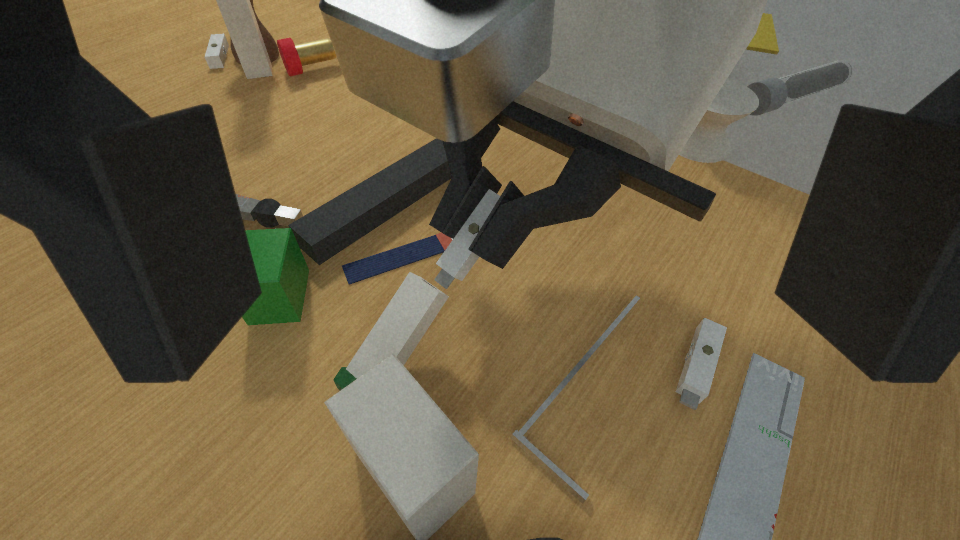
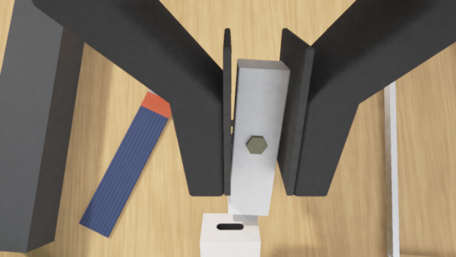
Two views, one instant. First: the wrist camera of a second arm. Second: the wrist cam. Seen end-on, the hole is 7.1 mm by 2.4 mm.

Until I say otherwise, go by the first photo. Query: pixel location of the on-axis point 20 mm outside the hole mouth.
(458, 239)
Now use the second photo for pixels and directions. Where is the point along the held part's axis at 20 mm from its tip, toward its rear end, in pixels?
(252, 150)
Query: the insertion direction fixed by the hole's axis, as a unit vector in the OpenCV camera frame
[0.00, 0.92, 0.40]
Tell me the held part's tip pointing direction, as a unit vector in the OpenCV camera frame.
[-0.06, 0.90, 0.42]
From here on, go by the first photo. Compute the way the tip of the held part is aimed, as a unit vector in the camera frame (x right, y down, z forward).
[-0.58, 0.81, 0.03]
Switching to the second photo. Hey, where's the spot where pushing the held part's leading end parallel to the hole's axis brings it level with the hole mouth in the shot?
(245, 226)
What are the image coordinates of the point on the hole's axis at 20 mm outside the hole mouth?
(230, 158)
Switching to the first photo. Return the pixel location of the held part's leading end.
(440, 284)
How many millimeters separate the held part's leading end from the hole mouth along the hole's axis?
2.3 mm
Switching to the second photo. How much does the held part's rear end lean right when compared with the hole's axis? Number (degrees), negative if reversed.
3
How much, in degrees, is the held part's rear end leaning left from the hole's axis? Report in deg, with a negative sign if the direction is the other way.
-3
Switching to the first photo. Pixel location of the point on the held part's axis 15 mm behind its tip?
(463, 251)
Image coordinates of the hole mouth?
(429, 284)
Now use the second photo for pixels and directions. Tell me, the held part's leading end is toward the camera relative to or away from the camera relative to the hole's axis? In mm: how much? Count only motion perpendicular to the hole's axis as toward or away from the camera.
0.2 mm away
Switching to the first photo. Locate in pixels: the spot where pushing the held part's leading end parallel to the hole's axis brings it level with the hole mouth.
(437, 289)
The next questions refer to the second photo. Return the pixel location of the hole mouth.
(230, 226)
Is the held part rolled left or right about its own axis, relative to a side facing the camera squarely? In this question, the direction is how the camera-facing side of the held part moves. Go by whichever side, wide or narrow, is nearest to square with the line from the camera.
right
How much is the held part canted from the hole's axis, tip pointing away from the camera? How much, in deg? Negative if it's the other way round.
1
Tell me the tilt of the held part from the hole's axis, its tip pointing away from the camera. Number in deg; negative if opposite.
1
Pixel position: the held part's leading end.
(245, 219)
